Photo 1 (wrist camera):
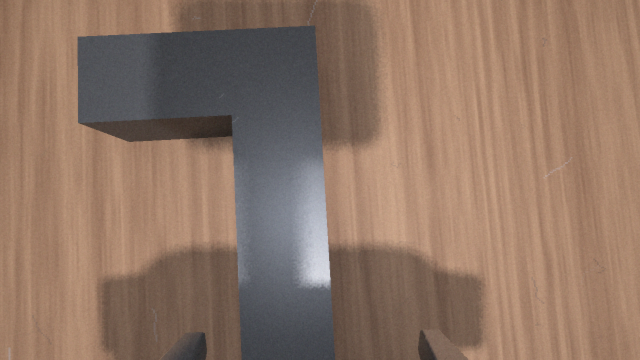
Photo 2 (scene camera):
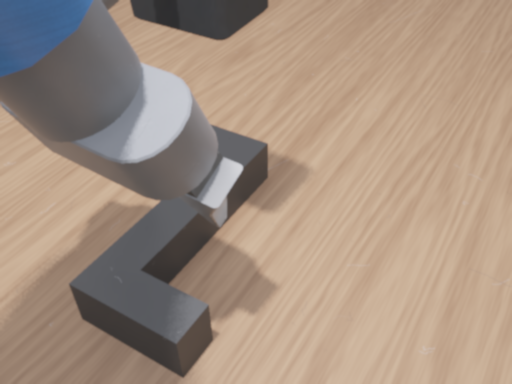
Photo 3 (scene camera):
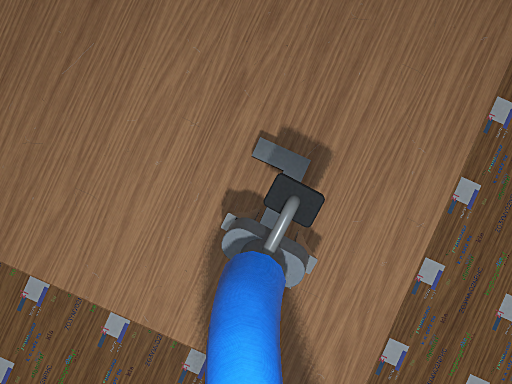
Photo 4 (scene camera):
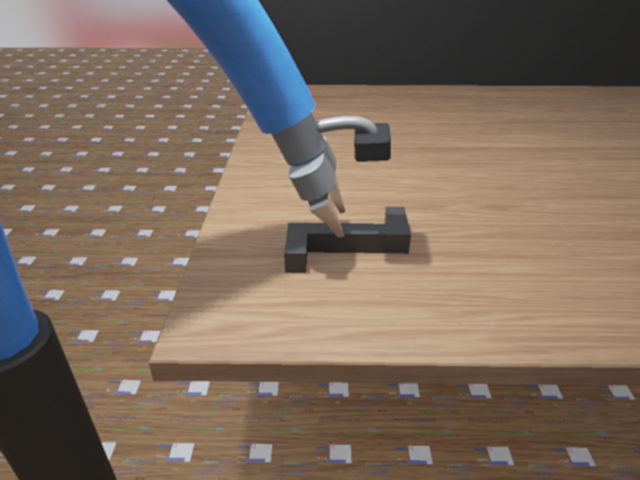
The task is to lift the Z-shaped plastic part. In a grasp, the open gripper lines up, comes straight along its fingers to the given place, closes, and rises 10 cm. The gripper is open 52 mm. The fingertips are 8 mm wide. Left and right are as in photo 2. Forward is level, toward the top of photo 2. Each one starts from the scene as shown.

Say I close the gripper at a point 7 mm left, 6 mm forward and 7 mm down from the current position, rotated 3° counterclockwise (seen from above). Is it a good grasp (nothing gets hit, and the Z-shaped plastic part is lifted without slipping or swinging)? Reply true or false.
false

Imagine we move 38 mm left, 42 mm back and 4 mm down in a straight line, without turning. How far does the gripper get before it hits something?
All the way

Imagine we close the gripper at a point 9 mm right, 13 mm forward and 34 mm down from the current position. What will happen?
It's held firmly, and lifts cleanly.

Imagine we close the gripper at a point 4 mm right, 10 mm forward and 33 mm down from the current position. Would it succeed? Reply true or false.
true

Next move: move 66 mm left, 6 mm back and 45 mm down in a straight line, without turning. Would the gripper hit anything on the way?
Yes.

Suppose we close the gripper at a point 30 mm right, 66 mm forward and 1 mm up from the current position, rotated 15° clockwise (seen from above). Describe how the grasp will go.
The fingers miss it, and close on air.

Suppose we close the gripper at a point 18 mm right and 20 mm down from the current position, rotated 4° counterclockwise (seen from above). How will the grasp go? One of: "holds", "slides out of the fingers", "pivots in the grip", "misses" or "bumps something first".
bumps something first

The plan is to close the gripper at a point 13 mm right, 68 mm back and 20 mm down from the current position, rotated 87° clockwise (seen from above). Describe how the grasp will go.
It's held firmly, and lifts cleanly.

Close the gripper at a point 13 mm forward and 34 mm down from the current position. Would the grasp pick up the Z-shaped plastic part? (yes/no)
yes

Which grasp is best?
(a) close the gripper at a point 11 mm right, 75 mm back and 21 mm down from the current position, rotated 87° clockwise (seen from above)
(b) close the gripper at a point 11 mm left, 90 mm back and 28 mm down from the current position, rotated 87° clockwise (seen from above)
(a)

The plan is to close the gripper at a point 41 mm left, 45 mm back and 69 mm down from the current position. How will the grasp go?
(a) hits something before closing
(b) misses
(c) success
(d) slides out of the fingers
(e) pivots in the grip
a

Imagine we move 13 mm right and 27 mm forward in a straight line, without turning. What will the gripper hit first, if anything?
Nothing
